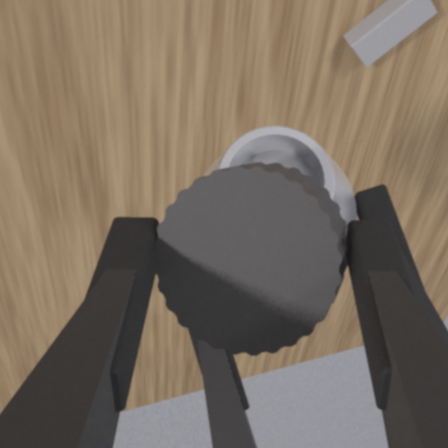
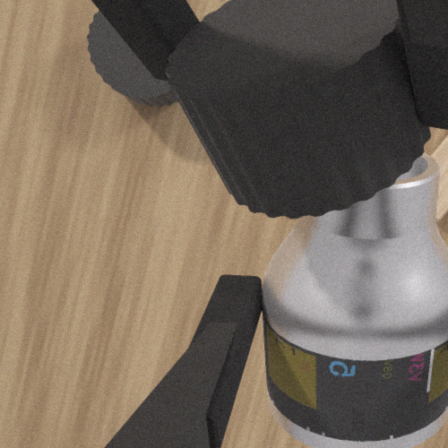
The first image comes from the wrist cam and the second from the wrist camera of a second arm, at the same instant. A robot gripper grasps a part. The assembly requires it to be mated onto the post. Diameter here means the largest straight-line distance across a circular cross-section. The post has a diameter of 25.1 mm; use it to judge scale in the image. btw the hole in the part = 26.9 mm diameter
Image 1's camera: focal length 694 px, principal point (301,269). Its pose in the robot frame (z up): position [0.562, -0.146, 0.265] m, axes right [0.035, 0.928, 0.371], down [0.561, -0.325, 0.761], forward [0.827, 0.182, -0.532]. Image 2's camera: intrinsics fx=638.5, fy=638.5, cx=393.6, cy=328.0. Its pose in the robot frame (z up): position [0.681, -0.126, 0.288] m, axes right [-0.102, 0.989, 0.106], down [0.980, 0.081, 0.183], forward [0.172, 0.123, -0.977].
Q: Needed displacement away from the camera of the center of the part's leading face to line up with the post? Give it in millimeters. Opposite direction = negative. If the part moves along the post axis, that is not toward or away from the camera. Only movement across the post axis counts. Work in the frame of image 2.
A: +14.3
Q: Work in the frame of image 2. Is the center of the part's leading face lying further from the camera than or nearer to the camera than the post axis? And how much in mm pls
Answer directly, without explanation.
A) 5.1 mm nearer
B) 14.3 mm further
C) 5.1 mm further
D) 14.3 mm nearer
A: D
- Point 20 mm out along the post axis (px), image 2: (375,38)
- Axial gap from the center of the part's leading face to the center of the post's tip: 7.0 mm
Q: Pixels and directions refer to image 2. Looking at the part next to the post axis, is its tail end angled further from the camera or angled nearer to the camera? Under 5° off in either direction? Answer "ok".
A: Nearer
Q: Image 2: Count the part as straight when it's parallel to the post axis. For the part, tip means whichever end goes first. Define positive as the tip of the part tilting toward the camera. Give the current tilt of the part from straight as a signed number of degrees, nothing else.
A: -18.1
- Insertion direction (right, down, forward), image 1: [-0.04, 0.21, 0.98]
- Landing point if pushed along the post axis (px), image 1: (266,254)
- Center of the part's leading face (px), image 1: (266,246)
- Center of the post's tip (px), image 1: (275,180)
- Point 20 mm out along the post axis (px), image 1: (275,144)
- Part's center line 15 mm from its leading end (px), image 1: (249,260)
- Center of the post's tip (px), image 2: (370,161)
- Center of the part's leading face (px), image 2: (326,144)
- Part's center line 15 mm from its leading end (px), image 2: (291,50)
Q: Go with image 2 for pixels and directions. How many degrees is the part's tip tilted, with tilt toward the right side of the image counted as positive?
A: 17.5°
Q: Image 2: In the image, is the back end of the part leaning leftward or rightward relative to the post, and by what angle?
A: Leftward, 17.5°
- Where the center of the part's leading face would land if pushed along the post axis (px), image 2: (326,188)
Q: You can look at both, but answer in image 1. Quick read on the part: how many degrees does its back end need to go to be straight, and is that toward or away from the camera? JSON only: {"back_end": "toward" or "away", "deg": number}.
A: {"back_end": "away", "deg": 22.6}
